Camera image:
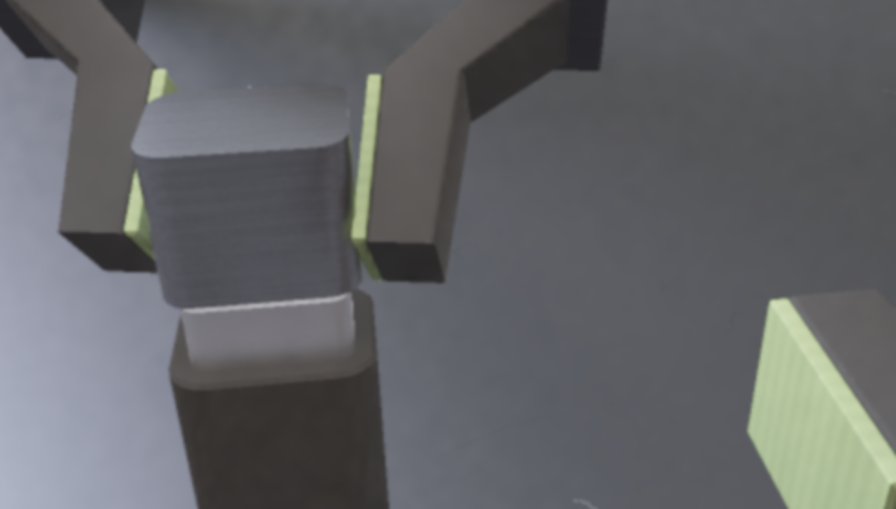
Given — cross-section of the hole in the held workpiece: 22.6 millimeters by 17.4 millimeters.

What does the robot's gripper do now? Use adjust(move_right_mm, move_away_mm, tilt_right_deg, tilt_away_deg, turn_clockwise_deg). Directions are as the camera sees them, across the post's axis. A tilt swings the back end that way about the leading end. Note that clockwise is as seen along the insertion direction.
adjust(0.0, 0.4, 0, 0, 0)
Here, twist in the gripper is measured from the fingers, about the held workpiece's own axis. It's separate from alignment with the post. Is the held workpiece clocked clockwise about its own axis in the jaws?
no
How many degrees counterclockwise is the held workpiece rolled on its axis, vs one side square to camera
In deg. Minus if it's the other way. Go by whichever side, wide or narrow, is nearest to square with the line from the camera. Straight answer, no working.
-7
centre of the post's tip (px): (267, 273)
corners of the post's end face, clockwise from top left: (191, 248), (347, 237), (349, 300), (177, 314)
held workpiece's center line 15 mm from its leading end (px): (251, 160)
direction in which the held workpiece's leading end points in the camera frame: [0.01, 0.85, 0.53]
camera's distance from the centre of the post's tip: 13.9 cm
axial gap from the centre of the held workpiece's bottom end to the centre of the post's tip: 1.7 mm
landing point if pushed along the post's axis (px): (267, 274)
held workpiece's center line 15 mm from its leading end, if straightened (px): (251, 160)
